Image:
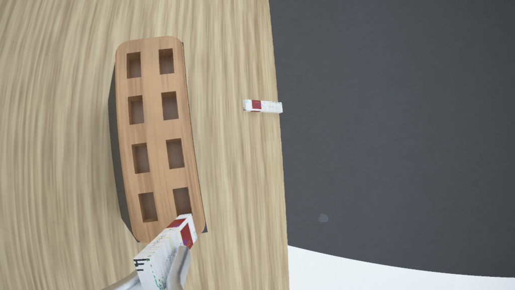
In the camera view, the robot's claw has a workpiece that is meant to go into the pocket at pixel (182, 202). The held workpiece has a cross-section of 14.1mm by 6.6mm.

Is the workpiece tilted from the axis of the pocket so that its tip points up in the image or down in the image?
Up
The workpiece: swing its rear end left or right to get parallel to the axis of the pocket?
Right
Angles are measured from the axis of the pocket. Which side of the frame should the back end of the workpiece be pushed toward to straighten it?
Right
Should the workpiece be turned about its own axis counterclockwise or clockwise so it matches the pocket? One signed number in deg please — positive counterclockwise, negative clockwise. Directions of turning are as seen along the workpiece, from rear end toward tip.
-3
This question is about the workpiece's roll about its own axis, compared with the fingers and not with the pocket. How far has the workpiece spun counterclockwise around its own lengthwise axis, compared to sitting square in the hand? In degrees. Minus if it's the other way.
11
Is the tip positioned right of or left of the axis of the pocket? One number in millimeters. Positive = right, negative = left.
2.9
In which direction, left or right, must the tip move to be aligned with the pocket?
Left
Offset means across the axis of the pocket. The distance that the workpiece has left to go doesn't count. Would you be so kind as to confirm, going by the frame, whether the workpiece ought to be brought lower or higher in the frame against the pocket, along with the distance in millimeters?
Higher, 12.7 mm
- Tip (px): [188, 226]
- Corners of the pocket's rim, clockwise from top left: [172, 189], [187, 186], [192, 215], [177, 218]
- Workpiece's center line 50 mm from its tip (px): [156, 266]
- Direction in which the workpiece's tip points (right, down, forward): [0.00, -0.01, 1.00]
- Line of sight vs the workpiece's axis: 23°
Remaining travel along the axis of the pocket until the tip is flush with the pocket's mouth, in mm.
Unclear when looking along the axis: about 0 to 13 mm. A side view would settle it.
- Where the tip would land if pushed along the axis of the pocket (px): [188, 225]
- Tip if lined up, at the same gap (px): [182, 203]
